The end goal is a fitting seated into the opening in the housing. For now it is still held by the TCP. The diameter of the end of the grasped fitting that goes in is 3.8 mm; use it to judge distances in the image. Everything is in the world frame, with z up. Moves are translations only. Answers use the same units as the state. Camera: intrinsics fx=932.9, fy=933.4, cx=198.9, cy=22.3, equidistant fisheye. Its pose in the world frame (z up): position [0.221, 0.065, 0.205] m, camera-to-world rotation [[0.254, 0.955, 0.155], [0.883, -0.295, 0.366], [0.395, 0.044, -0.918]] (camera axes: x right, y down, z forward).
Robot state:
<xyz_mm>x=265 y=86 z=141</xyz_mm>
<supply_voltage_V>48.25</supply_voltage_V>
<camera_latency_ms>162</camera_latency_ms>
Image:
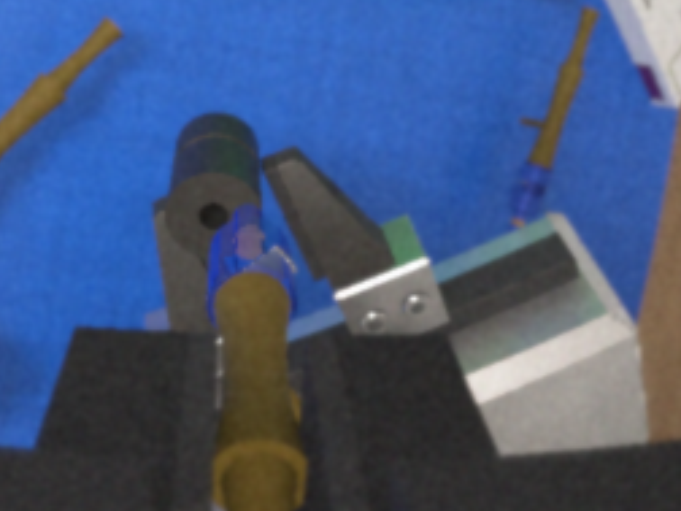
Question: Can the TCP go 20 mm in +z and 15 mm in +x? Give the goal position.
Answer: x=280 y=86 z=161
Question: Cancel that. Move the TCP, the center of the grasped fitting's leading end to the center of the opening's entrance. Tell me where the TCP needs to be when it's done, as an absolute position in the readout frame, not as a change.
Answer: x=268 y=86 z=129
